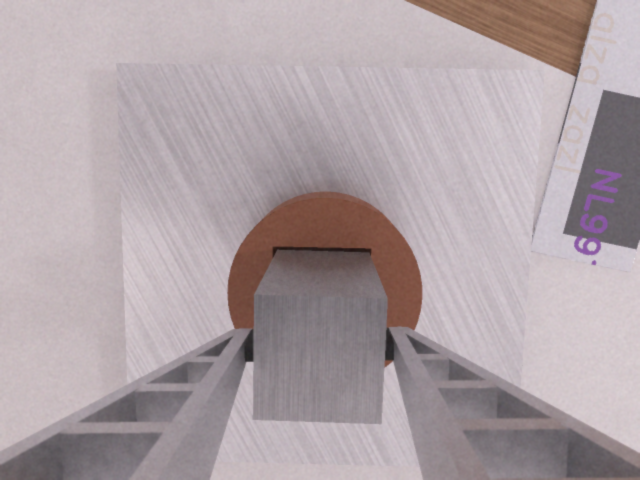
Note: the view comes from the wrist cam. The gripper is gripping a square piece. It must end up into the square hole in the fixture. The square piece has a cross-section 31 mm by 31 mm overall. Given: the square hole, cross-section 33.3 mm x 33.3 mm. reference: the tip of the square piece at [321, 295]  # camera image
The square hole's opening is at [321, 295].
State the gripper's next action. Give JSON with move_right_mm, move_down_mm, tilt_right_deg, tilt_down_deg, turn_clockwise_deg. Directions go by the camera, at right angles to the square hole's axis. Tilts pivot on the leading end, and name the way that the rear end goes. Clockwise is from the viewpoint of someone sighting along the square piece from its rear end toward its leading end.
{"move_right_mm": -0.3, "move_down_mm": -0.1, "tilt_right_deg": 0, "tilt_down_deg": 0, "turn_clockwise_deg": -1}
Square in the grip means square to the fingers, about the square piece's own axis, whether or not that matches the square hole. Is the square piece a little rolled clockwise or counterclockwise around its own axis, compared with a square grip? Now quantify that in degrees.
clockwise, 3°
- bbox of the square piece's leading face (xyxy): [275, 249, 369, 340]
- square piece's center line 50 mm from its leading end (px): [319, 344]
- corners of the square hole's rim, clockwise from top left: [272, 246], [371, 248], [368, 343], [272, 341]
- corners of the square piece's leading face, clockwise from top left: [277, 249], [369, 252], [365, 340], [275, 337]
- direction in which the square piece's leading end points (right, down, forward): [0.02, -0.15, 0.99]
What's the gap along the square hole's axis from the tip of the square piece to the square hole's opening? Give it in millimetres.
Unclear from nearly end-on: about 0 to 11 mm. A look from the side would help.
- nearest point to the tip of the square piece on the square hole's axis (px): [321, 295]
